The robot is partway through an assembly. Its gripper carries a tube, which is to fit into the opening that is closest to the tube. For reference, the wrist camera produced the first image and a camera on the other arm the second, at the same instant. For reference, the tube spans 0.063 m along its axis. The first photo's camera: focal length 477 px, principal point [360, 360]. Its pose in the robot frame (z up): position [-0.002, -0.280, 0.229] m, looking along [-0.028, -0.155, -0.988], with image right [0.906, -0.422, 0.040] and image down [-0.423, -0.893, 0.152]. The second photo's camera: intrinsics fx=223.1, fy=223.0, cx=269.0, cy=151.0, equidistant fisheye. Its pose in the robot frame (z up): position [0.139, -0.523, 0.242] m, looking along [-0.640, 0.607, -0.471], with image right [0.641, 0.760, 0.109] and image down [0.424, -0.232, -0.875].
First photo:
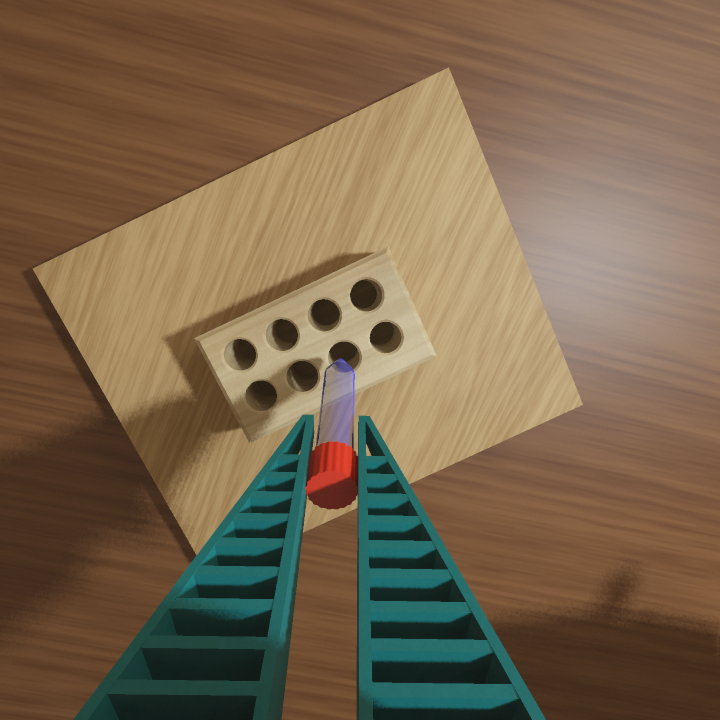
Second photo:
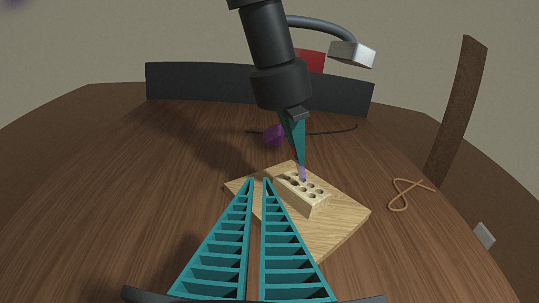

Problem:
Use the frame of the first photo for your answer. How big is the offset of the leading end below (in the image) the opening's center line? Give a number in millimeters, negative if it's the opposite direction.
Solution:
-0.1
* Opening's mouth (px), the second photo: [302, 188]
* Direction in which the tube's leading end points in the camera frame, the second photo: [0.25, 0.82, 0.51]

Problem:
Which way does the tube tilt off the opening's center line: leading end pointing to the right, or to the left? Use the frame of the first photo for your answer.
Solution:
Right

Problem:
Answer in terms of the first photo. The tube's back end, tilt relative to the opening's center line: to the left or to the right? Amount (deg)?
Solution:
2° left
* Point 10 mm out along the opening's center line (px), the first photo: [344, 361]
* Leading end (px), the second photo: [303, 182]
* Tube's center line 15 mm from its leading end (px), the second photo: [302, 174]
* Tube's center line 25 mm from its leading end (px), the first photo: [337, 401]
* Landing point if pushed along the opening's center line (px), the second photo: [302, 188]
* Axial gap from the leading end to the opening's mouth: 10.8 mm
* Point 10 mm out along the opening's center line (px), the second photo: [304, 183]
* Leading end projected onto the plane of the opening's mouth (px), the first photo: [340, 357]
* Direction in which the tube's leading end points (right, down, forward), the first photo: [0.00, -0.50, 0.87]
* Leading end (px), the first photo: [340, 361]
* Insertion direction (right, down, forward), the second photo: [-0.11, 0.88, 0.47]

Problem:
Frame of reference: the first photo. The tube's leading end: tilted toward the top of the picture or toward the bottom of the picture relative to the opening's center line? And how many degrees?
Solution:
21° up
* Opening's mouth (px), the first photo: [343, 357]
